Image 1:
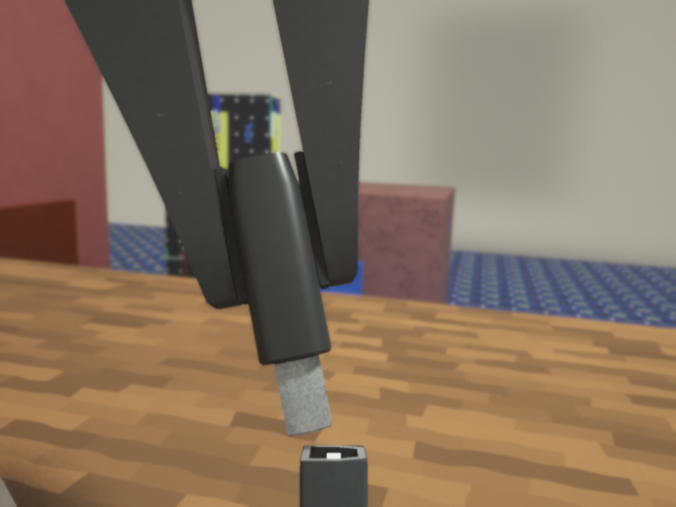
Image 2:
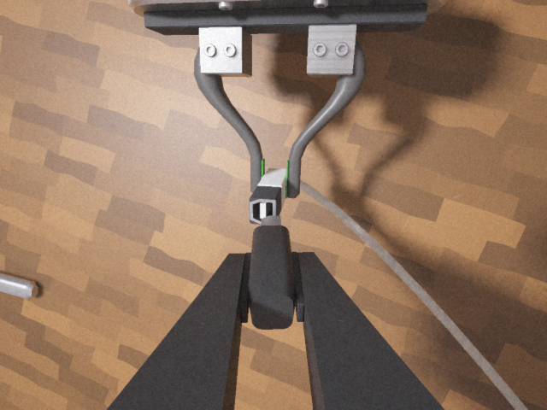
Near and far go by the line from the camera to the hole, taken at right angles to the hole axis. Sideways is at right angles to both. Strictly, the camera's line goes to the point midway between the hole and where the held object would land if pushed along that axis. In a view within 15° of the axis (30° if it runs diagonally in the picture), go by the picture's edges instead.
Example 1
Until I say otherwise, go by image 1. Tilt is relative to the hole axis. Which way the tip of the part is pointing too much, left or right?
It points too much to the right.

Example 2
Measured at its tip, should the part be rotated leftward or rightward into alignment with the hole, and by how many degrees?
Leftward, 11.4°

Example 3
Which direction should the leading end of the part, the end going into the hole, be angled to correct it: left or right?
left

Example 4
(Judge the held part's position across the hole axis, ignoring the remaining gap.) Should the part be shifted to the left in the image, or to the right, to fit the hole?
It should be shifted to the right.

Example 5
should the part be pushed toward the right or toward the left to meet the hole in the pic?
toward the right

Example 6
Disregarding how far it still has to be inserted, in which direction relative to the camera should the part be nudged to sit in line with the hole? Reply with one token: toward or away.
toward
